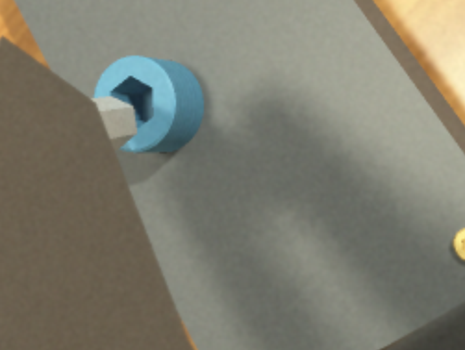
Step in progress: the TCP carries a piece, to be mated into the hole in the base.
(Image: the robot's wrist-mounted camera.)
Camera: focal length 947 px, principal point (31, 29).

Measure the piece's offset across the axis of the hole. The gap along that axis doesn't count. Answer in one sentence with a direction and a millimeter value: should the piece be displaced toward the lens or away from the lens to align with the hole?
It should be displaced 1.9 mm away from the lens.
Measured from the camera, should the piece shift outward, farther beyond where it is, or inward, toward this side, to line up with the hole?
Outward
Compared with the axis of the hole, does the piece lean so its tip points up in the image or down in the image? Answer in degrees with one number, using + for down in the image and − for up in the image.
-6
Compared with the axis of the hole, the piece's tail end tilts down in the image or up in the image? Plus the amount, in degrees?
6° down
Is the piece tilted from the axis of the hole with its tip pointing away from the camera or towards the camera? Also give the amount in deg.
5° away
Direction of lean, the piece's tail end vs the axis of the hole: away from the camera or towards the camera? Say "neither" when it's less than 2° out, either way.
Towards
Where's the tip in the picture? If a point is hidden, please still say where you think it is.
(116, 122)
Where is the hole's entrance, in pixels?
(131, 103)
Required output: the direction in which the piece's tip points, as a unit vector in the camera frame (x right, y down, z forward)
[0.54, 0.00, 0.84]
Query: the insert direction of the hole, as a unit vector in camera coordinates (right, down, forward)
[0.61, 0.10, 0.79]
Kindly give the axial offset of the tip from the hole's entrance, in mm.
6.8
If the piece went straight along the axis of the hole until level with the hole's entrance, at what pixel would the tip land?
(141, 123)
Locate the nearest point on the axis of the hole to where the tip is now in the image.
(106, 101)
